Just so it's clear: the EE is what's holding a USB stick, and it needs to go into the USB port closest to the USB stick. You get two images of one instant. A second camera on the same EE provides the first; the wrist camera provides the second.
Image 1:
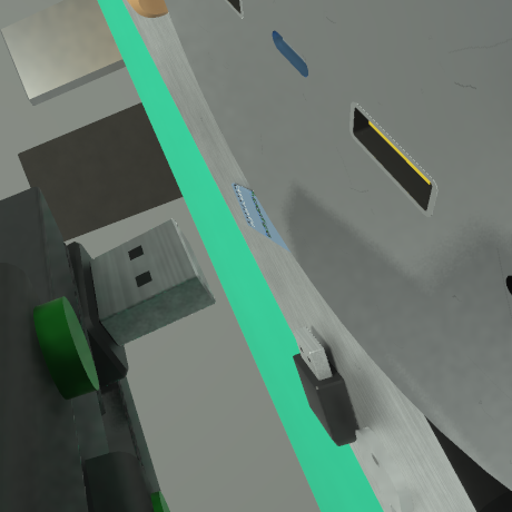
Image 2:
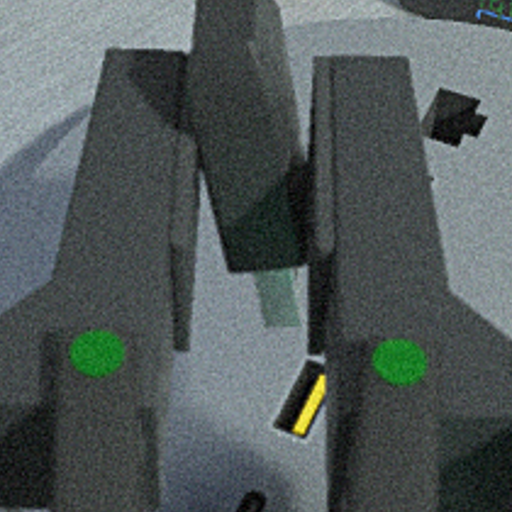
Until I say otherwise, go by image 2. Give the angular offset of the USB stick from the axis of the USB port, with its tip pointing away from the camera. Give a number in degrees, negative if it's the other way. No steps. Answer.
-3
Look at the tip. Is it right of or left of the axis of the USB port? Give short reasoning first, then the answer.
Tip at (284, 291), USB port at (306, 398)
Gap along the axis ≈ 22.2 mm
Pushed straight in, it lands at (278, 396)
Its miss has a component of 28.3 px left
Scale that way ≈ 7.52 px/mm
Offset = 28.3 / 7.52 = 3.8 mm
=> left
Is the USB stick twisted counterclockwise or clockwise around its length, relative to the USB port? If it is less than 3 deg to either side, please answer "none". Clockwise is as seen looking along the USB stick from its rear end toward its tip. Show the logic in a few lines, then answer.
Across its tip, its midline runs from (265, 293) to (302, 289)
Matched to the USB port, that would run from (267, 287) to (301, 295)
So it's rolled about 23° counterclockwise
=> counterclockwise
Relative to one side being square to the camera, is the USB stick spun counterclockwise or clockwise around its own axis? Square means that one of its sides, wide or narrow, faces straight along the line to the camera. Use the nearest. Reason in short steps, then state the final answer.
Across its tip, its midline runs from (265, 293) to (302, 289)
Square to the camera, that would run from (266, 295) to (302, 287)
So it's rolled about 9° clockwise
=> clockwise
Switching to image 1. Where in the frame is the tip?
(193, 257)
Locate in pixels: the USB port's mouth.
(389, 156)
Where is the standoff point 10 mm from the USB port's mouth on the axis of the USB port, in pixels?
(293, 191)
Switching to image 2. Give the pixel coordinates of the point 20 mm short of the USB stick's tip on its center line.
(258, 169)
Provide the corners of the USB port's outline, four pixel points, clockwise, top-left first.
(307, 358), (339, 370), (305, 440), (271, 427)
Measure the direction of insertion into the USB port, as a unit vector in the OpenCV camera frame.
[-0.02, 0.67, 0.74]
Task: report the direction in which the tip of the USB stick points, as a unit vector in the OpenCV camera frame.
[0.16, 0.72, 0.68]
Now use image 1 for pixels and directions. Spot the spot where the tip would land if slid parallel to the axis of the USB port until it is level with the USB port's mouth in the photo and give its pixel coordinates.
(394, 185)
